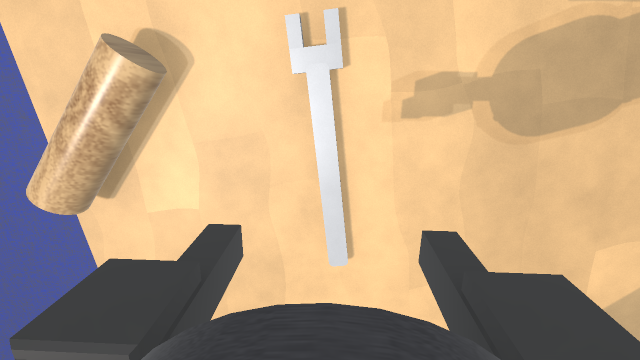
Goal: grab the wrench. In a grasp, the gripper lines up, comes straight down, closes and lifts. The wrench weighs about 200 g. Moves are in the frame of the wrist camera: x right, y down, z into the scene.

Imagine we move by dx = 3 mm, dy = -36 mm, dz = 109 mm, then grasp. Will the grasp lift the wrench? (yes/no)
no

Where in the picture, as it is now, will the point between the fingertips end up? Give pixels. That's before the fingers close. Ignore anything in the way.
[329, 154]
